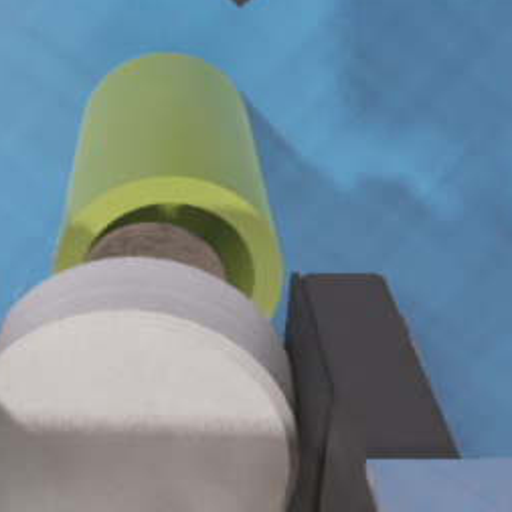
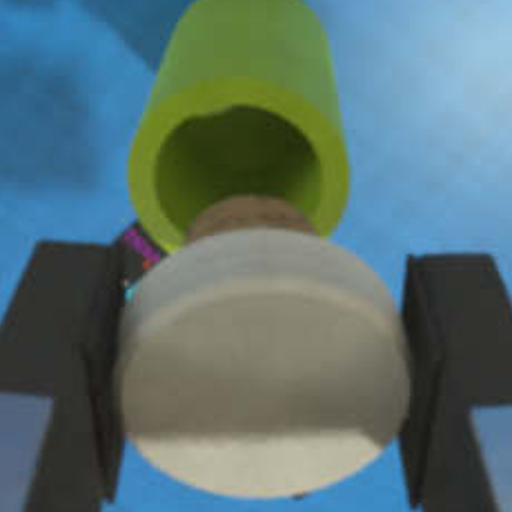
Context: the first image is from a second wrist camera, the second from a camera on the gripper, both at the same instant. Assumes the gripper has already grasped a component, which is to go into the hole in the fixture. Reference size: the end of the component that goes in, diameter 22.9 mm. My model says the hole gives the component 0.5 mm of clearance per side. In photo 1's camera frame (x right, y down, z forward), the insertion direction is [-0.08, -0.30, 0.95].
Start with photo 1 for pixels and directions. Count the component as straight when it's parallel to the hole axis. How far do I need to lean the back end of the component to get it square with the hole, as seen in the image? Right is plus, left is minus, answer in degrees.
4°
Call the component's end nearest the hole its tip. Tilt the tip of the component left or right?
Left
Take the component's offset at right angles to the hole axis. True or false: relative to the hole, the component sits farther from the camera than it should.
False
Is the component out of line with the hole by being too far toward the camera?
Yes
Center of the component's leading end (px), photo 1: (152, 288)
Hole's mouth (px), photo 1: (168, 280)
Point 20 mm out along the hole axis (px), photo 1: (169, 379)
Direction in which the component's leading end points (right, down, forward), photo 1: [-0.01, -0.28, 0.96]
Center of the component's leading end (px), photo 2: (251, 255)
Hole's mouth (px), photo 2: (238, 182)
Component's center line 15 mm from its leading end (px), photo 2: (258, 324)
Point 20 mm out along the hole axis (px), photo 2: (231, 260)
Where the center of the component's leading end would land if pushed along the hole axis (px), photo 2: (253, 217)
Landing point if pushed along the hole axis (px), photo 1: (153, 245)
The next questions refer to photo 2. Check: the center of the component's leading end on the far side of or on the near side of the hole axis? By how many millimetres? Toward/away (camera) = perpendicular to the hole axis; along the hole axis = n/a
5.3 mm to the far side
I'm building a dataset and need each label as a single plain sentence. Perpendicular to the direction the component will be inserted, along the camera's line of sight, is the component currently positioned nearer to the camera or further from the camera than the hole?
It is positioned further from the camera.
